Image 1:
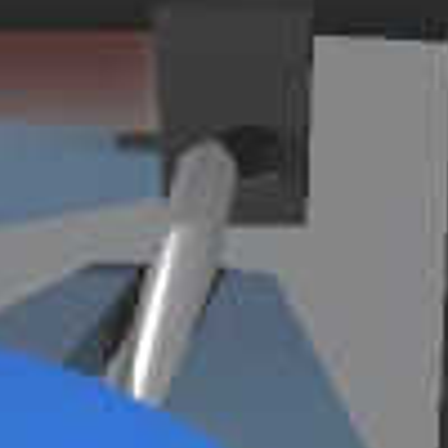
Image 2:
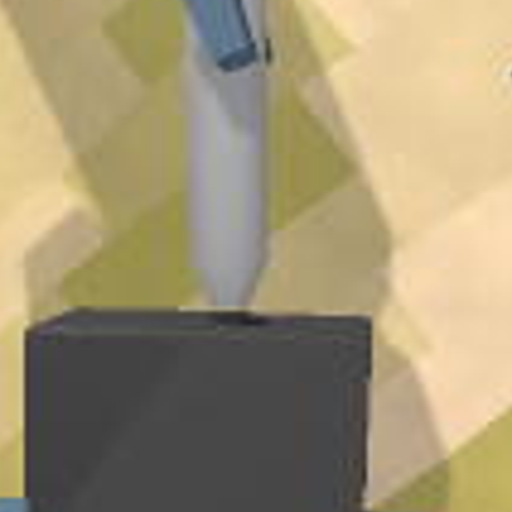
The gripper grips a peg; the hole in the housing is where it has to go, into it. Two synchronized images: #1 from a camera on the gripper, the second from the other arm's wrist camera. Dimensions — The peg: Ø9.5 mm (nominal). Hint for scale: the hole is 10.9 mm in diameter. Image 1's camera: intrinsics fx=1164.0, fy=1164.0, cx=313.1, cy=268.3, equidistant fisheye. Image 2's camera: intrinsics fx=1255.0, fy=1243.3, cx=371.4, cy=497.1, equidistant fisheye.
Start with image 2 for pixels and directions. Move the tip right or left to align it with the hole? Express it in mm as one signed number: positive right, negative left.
3
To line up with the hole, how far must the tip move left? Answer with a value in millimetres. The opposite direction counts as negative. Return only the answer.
-3
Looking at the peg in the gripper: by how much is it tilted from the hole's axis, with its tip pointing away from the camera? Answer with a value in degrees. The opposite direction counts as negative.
5.4
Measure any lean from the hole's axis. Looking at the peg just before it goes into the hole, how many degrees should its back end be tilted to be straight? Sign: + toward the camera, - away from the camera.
-5.4°
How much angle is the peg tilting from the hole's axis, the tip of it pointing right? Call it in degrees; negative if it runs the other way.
2.7
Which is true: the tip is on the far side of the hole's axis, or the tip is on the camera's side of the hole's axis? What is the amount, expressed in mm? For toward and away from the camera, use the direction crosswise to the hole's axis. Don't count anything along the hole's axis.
Camera's side, 6 mm
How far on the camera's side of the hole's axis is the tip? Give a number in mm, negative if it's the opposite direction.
6
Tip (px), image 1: (212, 152)
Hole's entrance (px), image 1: (248, 155)
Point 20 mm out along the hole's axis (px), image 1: (247, 230)
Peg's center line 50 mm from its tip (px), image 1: (160, 359)
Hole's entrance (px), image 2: (253, 319)
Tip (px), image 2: (230, 306)
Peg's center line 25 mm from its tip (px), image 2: (227, 103)
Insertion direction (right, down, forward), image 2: [-0.04, 0.97, 0.24]
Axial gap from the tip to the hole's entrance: 2 mm
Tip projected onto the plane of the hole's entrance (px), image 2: (230, 323)
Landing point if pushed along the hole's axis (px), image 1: (213, 144)
